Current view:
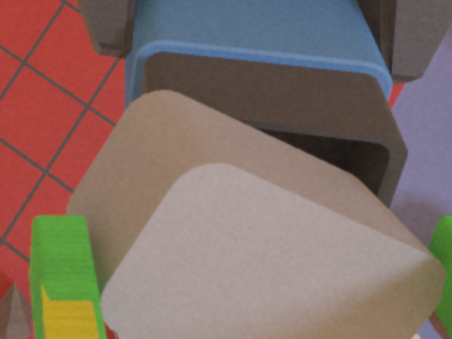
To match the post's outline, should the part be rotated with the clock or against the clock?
against
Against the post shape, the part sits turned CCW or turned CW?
CW
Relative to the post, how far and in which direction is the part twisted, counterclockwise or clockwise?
It's twisted 28.0° clockwise.
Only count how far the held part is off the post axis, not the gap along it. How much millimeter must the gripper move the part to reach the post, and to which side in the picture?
8 mm to the right
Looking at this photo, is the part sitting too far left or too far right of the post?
It's sitting too far left.
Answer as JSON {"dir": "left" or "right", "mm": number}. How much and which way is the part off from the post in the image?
{"dir": "left", "mm": 8}
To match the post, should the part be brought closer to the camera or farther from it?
Farther
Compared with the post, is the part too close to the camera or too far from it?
Too close
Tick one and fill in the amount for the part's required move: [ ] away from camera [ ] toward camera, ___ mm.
Away from camera, 2 mm
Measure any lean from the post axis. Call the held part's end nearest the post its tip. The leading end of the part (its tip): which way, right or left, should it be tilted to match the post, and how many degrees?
Right, 18.9°
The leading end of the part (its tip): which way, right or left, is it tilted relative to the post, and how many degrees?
Left, 18.9°
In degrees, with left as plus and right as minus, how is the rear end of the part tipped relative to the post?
-18.9°
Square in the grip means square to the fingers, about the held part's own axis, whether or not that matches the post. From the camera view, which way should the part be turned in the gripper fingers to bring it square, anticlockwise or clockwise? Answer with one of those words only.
anticlockwise
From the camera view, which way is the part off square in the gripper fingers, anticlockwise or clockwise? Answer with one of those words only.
clockwise
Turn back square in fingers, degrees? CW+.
-28.4°
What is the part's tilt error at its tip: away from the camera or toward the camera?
The tip is off by 7.5° away from the camera.
